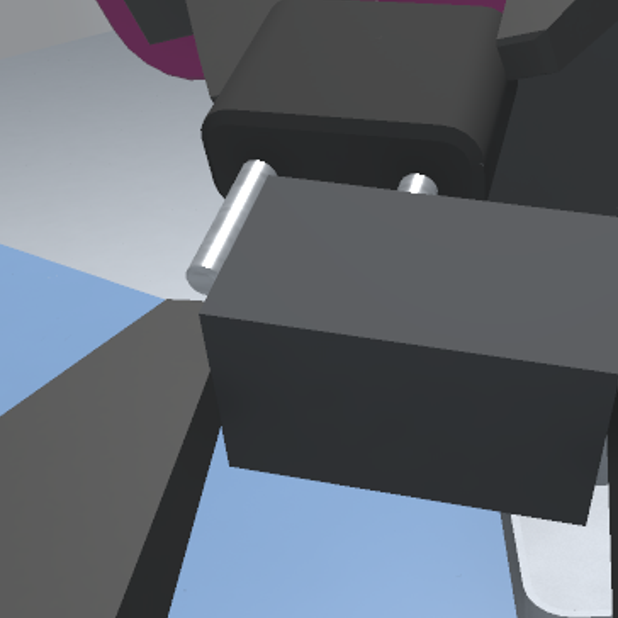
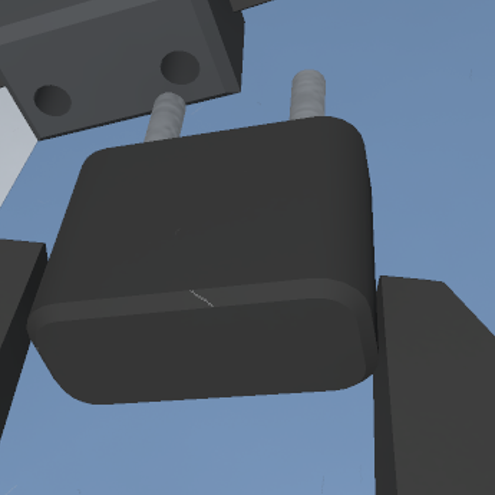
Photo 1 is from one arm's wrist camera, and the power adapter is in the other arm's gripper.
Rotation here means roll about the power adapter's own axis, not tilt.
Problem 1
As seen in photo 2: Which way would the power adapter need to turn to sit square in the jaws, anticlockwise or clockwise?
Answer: Clockwise

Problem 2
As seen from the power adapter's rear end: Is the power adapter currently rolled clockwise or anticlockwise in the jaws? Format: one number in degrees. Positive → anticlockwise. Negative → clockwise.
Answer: 16
